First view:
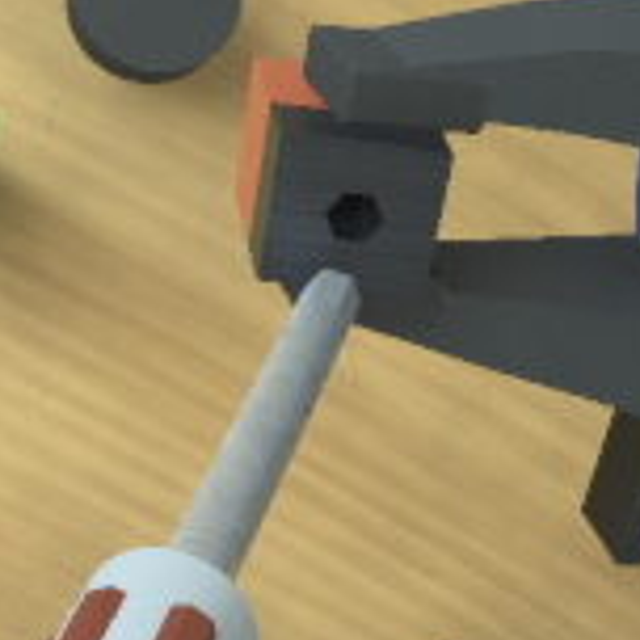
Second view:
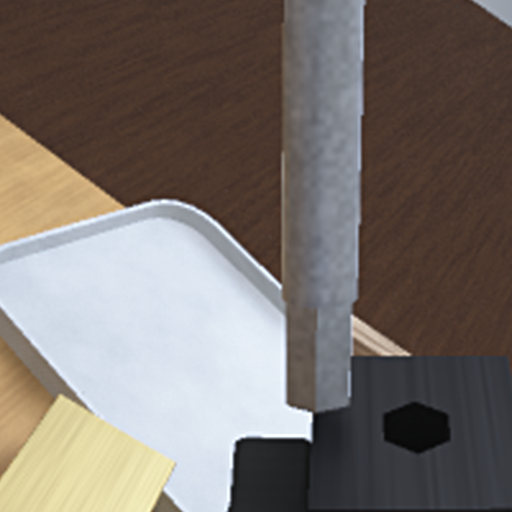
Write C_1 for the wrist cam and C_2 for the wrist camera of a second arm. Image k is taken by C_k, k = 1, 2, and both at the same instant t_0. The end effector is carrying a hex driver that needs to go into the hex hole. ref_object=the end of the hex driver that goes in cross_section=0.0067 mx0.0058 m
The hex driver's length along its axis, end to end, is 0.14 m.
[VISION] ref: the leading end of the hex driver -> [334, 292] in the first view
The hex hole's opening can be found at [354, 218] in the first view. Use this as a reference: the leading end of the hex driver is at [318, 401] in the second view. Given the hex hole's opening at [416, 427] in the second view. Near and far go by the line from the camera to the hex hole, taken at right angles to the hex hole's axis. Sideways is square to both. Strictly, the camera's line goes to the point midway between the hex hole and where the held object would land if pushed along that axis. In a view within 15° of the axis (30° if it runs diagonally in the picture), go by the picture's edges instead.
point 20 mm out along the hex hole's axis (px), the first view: [385, 300]
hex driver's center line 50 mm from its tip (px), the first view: [232, 502]
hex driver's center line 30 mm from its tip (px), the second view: [322, 69]
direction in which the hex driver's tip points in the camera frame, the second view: [-0.02, 0.94, 0.33]
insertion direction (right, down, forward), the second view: [0.00, 0.77, 0.63]
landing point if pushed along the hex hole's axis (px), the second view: [318, 418]
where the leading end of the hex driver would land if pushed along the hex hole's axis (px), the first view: [331, 284]

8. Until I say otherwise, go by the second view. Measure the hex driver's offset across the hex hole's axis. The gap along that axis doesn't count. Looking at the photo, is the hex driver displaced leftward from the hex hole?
Yes

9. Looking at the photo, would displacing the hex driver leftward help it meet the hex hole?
No

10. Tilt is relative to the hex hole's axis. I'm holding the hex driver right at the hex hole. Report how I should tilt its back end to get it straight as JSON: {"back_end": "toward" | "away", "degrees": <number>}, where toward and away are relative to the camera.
{"back_end": "toward", "degrees": 20.0}

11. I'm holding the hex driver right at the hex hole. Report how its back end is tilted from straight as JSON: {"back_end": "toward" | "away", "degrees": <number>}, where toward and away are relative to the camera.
{"back_end": "away", "degrees": 20.0}

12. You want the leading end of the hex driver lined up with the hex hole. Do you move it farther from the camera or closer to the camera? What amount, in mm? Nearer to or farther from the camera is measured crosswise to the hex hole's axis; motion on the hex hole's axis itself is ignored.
closer, 1.0 mm

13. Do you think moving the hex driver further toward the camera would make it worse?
No
